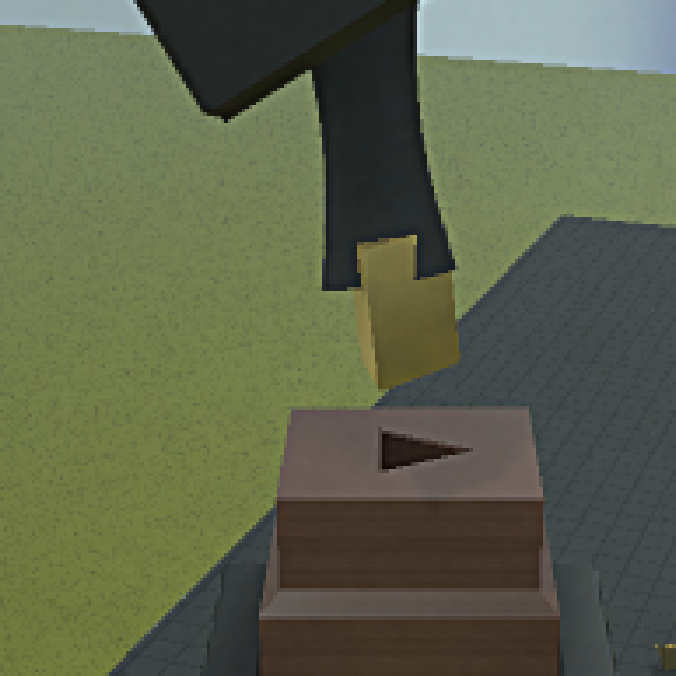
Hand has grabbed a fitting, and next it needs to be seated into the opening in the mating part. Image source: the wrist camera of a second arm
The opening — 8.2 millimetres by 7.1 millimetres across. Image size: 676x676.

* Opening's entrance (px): x=409, y=450
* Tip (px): x=400, y=372
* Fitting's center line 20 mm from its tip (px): x=365, y=78
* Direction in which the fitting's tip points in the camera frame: [0.11, 0.90, 0.41]
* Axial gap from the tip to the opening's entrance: 11.1 mm
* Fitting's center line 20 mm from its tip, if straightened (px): x=400, y=78
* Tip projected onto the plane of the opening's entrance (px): x=401, y=516

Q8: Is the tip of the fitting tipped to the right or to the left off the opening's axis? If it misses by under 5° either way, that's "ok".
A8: Right

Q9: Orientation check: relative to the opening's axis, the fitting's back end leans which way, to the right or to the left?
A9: Left

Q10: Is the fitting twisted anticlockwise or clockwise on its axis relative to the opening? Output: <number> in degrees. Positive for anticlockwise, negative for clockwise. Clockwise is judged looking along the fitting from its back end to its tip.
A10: 11

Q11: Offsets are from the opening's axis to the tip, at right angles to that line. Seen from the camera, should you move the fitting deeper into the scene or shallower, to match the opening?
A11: Deeper

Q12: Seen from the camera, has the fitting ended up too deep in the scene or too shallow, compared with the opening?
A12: Too shallow
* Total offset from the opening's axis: 12.4 mm
